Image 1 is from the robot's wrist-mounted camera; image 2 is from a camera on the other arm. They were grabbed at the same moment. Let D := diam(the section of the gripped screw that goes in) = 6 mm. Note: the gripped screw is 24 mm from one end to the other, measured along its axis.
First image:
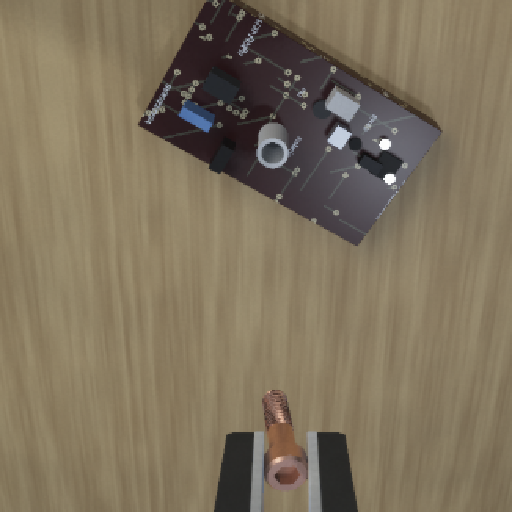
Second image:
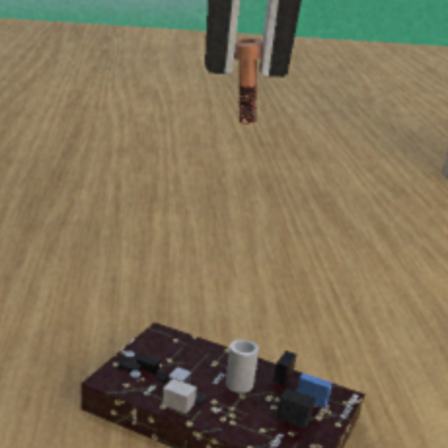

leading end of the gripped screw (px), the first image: (274, 399)
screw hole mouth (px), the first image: (272, 153)
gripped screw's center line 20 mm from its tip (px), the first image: (285, 461)
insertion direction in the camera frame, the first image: [0.00, -0.41, 0.91]
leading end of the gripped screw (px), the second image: (247, 121)
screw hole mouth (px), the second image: (244, 347)
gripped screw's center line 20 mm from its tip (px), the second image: (247, 54)
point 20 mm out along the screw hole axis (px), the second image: (252, 292)
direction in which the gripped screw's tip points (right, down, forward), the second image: [0.06, 0.81, 0.58]
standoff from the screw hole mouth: 61 mm
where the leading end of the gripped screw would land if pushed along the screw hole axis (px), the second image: (228, 289)
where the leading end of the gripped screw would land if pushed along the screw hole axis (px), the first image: (277, 268)

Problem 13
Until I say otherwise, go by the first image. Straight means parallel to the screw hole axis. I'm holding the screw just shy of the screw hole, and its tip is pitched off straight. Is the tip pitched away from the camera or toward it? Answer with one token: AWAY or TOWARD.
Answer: AWAY

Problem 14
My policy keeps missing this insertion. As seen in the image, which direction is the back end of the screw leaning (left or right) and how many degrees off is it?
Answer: Right, 7 degrees

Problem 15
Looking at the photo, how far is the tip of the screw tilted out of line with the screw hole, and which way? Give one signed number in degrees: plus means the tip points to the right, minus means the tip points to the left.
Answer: -7°

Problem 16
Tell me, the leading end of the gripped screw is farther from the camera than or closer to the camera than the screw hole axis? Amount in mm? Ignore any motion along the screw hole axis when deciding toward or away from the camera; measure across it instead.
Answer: farther, 39 mm

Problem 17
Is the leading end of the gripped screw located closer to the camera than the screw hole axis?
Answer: no
